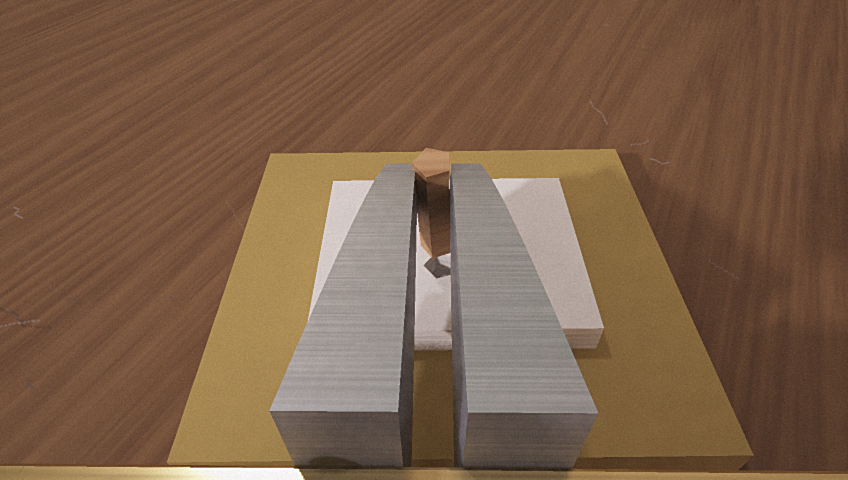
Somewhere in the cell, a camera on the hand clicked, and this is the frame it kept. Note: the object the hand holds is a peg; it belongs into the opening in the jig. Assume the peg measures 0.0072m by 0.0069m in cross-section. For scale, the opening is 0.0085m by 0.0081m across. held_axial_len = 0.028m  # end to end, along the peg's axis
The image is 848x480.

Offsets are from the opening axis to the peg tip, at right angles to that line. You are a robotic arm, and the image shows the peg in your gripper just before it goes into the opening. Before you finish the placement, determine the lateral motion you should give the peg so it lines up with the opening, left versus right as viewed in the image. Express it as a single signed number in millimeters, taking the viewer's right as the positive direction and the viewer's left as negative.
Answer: +1 mm
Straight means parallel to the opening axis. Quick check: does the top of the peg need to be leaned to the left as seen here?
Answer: No.
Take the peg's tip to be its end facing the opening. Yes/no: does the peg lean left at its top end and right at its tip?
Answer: yes
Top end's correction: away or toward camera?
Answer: away
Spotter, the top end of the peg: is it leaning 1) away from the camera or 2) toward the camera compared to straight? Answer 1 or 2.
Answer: 2
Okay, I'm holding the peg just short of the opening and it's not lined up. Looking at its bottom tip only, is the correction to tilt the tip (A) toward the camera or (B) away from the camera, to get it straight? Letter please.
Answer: A
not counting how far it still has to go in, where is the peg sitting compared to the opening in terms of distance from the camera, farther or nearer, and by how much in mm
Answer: nearer, 1 mm
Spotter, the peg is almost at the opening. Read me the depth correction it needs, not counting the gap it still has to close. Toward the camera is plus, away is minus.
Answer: -1 mm
